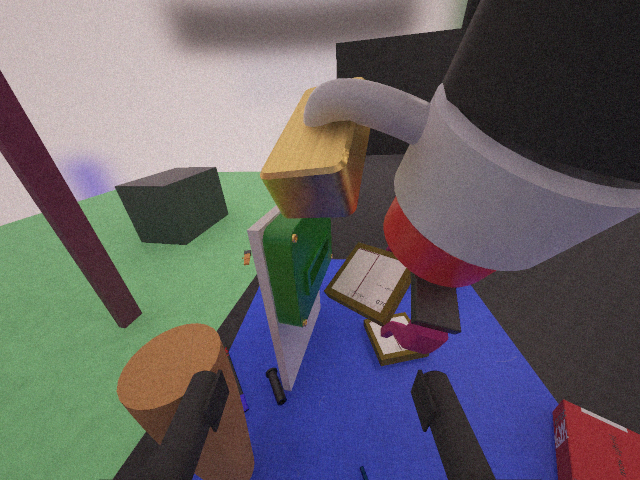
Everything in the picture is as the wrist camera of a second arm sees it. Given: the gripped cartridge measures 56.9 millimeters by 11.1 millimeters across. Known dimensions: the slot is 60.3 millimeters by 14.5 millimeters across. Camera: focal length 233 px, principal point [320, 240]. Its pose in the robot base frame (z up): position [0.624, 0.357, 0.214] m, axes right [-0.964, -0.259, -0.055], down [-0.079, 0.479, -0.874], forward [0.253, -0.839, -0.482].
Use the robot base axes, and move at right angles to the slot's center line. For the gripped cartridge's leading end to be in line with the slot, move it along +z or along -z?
+z
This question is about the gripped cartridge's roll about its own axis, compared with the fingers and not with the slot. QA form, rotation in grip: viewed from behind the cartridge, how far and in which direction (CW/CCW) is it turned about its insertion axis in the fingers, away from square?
4° CW
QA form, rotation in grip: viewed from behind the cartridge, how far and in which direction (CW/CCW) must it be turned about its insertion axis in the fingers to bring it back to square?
4° CCW
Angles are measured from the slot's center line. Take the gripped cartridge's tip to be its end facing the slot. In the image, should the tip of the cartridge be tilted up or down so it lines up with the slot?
down
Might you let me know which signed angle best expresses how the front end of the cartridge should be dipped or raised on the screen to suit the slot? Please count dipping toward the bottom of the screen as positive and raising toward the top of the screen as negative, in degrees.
+13°
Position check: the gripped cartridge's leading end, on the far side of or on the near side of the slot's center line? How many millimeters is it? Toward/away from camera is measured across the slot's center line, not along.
Unclear from this view: probably between 2 mm to the near side and 14 mm to the far side. I'd look again from closer, or from another side.
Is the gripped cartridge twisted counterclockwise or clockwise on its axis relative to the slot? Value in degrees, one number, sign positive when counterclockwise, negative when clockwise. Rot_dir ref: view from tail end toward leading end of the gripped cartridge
+25
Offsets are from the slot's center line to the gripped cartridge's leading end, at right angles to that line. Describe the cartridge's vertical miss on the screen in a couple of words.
Too far down
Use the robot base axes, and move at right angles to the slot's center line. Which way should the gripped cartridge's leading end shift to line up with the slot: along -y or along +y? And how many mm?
1 mm +y
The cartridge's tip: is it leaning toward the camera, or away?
away
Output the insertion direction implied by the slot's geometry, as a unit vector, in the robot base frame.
[1.00, 0.00, 0.00]
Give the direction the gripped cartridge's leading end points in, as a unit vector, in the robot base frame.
[0.87, -0.48, -0.06]
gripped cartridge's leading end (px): [343, 268]
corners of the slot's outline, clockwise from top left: [327, 237], [328, 249], [311, 287], [310, 273]
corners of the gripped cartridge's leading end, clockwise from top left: [358, 241], [361, 249], [328, 297], [323, 291]
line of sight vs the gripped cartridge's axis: 57 deg
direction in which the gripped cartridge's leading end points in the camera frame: [-0.71, -0.24, 0.66]
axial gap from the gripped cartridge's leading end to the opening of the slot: 21 mm
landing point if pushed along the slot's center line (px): [321, 266]
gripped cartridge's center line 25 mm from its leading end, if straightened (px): [371, 271]
